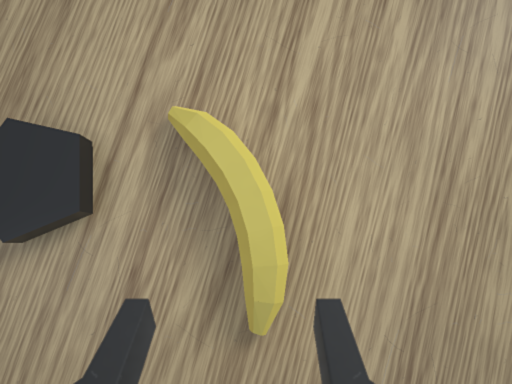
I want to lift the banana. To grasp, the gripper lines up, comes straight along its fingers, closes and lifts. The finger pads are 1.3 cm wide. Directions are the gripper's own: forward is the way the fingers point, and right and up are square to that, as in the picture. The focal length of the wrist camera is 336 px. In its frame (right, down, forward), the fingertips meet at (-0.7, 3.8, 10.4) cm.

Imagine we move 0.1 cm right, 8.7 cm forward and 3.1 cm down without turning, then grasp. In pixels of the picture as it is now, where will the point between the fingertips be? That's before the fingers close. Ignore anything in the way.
(249, 225)

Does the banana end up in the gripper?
Yes.
